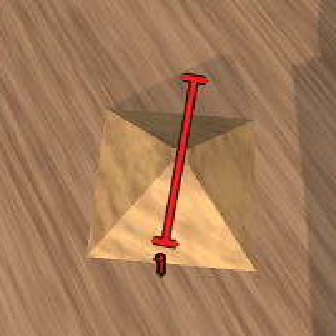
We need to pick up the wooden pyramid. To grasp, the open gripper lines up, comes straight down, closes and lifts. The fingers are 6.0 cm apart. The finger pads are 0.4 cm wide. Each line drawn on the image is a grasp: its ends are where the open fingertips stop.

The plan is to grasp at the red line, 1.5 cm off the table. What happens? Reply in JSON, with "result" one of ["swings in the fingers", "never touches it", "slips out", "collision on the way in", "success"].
{"result": "slips out"}
